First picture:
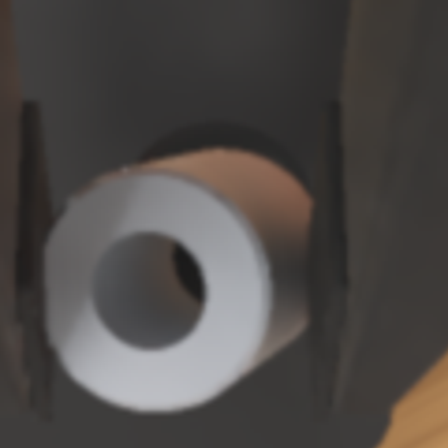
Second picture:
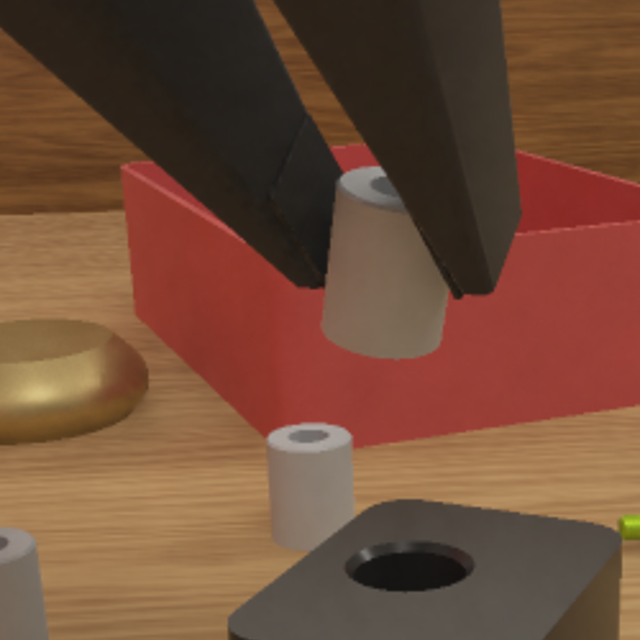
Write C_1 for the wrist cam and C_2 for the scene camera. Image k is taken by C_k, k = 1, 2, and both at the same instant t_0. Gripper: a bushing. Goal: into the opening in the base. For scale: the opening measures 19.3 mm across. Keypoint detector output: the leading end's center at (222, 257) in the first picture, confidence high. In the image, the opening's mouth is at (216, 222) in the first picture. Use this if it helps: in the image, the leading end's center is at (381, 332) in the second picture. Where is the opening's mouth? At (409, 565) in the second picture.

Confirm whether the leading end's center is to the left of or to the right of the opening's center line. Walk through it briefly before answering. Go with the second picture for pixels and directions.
Leading end at (381, 332), opening at (409, 565)
Gap along the axis ≈ 41.2 mm
Pushed straight in, it lands at (388, 572)
Its miss has a component of 21.0 px to the left
Scale that way ≈ 5.89 px/mm
Offset = 21.0 / 5.89 = 3.6 mm
Final answer: Left
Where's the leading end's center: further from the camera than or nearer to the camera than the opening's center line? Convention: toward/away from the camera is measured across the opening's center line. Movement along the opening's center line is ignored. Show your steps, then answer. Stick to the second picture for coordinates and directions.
Leading end at (381, 332), opening at (409, 565)
Gap along the axis ≈ 41.2 mm
Pushed straight in, it lands at (388, 572)
Its miss has a component of 5.9 px nearer to the camera
Scale that way ≈ 2.31 px/mm
Offset = 5.9 / 2.31 = 2.6 mm
Final answer: Nearer
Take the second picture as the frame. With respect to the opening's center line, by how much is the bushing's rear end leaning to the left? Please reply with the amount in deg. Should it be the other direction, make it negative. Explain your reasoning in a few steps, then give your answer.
Leading end at (381, 332)
20 mm back along its center line: (397, 210)
If it were straight, that would be at (377, 203)
The difference has a component of 19.9 px to the right
At about 6.58 px/mm, that's 19.9 / 6.58 = 3.0 mm
Its rear end leans asin(3.0 / 20) = 9° that way, so its leading end points to the left
Final answer: -9
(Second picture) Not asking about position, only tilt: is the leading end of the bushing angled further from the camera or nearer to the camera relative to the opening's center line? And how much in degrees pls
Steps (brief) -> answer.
If it were straight, the bushing would be seen about 76° from end-on
It's seen about 66° from end-on
Its rear end leans 76 - 66 = 10° nearer to the camera, so its leading end points further from the camera
Final answer: 10° further
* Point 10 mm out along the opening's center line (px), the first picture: (213, 238)
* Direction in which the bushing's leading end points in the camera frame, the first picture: [0.26, -0.19, 0.95]
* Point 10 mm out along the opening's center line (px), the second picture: (408, 510)
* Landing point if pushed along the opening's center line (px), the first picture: (233, 186)
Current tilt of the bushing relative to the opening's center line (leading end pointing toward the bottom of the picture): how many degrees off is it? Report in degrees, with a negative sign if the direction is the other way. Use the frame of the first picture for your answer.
4
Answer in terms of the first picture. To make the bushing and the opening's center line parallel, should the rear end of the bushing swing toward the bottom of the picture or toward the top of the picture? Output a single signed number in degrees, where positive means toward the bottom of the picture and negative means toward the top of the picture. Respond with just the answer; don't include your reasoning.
4
